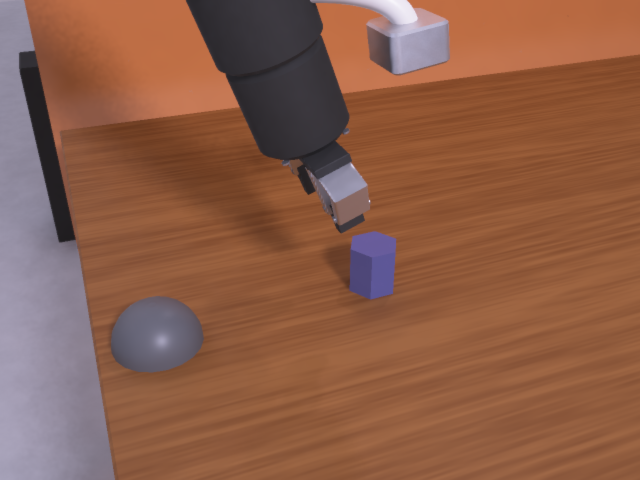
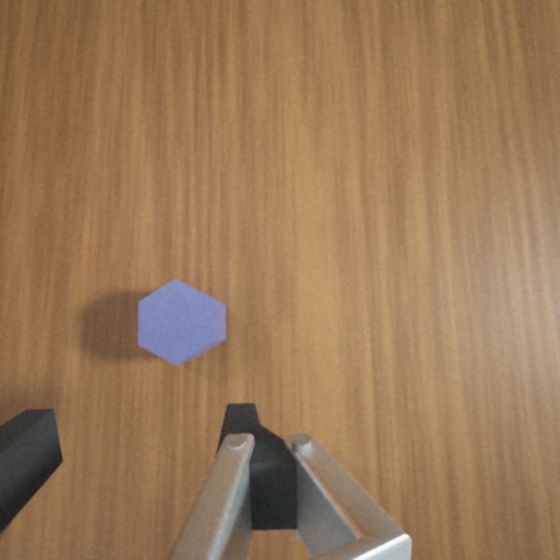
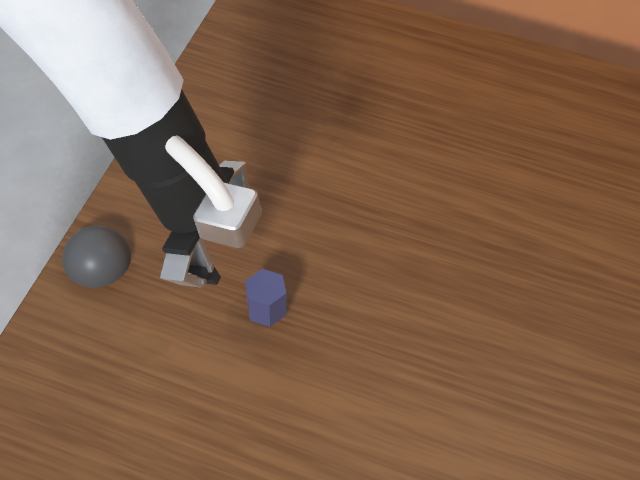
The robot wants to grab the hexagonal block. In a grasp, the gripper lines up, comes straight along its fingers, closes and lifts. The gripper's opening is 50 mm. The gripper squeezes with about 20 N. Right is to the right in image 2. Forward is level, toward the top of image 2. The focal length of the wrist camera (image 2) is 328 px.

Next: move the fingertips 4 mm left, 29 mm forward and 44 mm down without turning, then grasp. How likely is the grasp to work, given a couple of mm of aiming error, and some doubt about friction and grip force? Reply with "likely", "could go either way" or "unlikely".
likely
